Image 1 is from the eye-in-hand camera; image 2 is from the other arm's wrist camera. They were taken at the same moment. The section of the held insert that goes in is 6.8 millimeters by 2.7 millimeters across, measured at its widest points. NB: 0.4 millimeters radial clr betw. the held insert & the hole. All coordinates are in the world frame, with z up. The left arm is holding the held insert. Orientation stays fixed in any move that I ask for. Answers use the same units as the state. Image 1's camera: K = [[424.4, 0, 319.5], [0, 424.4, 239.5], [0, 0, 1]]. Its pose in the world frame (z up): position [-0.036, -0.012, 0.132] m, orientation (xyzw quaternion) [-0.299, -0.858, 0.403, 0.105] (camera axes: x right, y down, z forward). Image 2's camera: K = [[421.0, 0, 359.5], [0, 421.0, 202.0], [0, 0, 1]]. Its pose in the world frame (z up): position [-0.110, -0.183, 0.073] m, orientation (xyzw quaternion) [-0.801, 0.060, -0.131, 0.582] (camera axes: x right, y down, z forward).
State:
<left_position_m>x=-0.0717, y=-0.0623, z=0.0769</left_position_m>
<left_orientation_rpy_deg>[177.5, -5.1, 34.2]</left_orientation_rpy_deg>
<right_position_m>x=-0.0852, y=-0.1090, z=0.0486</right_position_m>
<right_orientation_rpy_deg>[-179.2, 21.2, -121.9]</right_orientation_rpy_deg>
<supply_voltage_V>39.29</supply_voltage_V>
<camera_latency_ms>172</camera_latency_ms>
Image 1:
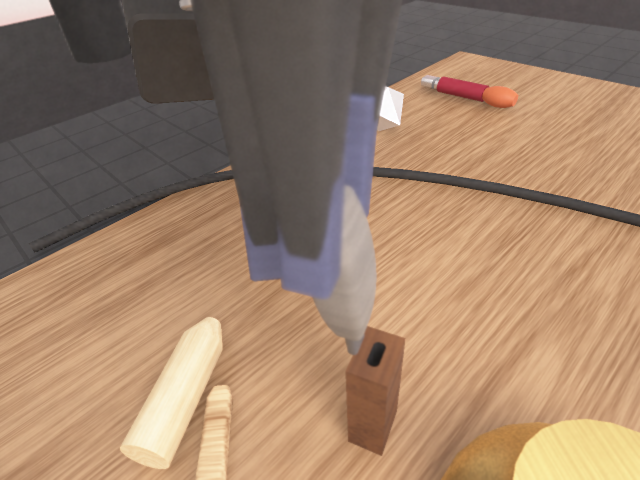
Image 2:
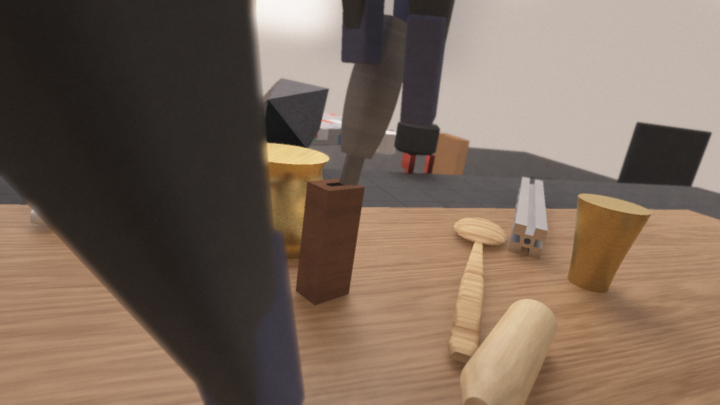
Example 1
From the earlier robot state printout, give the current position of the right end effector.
x=-0.0852, y=-0.1090, z=0.0486
